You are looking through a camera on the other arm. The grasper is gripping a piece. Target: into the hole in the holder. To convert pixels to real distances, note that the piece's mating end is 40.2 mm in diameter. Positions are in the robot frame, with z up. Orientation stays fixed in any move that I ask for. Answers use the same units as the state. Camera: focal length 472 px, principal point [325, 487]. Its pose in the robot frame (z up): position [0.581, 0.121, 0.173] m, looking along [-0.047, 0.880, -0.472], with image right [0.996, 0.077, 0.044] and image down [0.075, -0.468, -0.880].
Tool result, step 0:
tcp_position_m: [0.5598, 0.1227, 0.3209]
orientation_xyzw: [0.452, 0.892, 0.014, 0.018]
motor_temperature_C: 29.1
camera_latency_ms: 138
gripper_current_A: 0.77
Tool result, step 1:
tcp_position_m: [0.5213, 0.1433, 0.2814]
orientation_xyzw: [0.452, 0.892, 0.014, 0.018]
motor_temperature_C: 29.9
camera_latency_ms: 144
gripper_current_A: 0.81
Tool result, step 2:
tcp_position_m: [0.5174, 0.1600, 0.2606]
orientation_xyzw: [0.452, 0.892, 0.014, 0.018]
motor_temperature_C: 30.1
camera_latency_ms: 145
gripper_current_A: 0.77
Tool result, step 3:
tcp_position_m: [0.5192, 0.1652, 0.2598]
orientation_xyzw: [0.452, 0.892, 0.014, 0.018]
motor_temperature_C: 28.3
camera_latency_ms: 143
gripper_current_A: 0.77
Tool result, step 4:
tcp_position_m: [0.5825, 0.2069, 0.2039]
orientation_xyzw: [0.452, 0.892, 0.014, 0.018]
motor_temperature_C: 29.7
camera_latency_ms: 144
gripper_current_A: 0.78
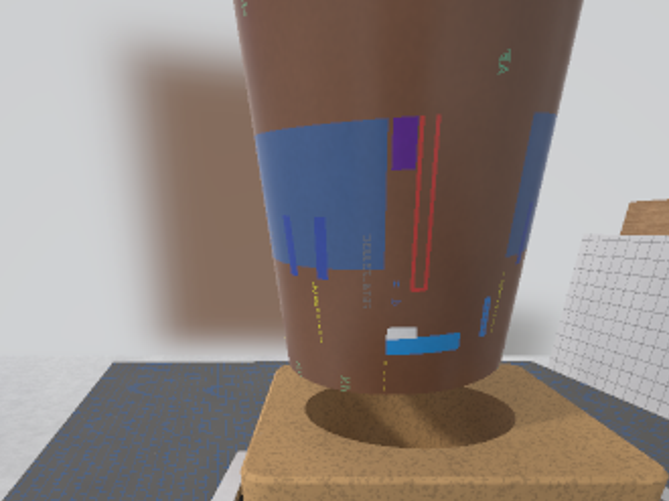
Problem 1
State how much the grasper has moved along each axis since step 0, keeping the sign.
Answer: [0.0227, 0.0842, -0.1170]
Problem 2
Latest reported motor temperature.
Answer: 29.7 C
